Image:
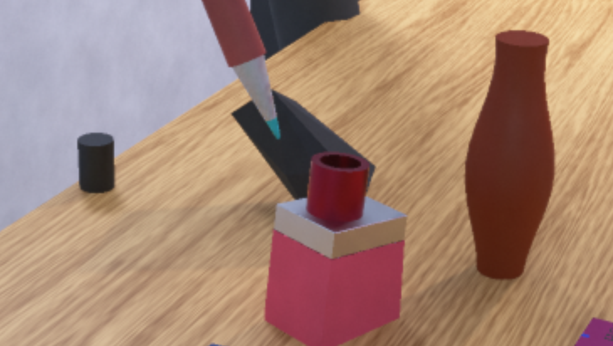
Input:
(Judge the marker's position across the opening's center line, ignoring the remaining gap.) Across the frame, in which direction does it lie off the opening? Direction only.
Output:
left
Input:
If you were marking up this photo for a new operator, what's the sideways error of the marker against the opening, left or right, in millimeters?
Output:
Left, 29.4 mm
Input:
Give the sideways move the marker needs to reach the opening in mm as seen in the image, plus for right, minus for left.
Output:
+29.4 mm
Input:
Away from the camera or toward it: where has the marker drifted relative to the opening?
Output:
Away from it
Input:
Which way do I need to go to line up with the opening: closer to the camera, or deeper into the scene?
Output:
Closer to the camera.
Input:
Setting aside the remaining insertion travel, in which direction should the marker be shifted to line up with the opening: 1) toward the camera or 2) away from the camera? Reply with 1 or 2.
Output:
1
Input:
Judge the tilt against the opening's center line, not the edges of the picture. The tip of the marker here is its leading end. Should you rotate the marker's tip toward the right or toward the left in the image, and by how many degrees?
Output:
Toward the left, 28°
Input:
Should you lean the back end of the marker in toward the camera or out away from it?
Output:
toward
